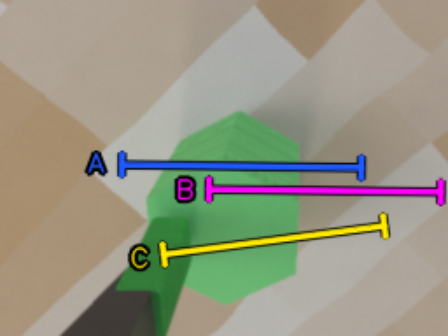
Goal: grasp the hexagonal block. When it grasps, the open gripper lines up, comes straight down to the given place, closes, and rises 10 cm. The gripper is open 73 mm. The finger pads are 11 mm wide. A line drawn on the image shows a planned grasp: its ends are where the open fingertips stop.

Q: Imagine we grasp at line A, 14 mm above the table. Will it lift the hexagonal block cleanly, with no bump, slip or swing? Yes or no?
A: Yes
